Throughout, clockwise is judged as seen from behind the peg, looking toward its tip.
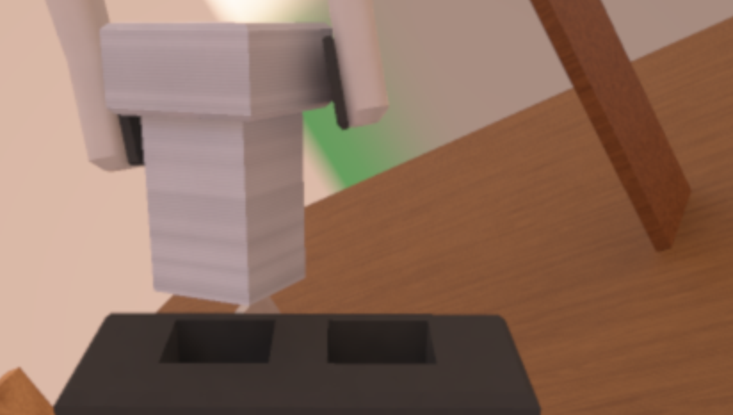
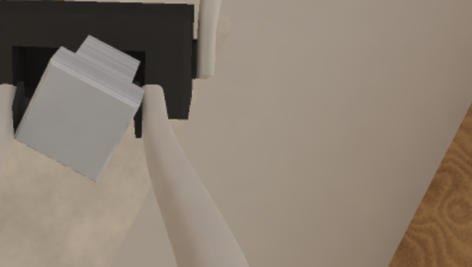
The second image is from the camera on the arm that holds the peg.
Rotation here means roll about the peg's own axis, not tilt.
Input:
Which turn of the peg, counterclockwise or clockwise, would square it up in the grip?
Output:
Counterclockwise
